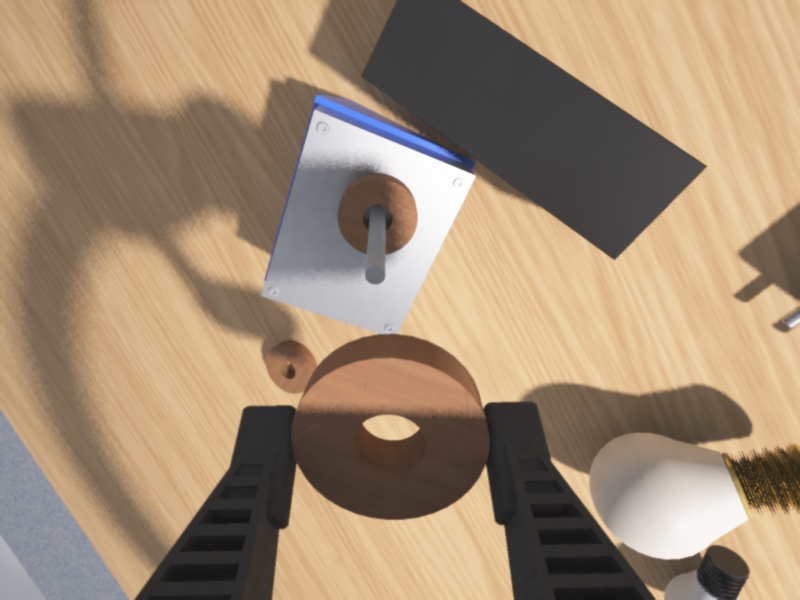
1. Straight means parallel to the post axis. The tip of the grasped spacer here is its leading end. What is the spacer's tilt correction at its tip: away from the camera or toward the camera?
The tip needs 9.2° toward the camera.
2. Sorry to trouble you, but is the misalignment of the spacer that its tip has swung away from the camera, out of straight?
Yes
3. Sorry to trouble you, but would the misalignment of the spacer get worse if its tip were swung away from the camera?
Yes
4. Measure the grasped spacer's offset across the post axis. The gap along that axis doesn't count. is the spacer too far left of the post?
no
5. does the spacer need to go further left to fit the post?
yes
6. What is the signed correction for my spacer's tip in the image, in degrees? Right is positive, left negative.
-3.8°
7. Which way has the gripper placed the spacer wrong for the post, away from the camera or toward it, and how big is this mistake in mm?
Toward the camera, 2.5 mm.
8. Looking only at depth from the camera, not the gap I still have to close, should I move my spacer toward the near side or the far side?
Toward the far side.
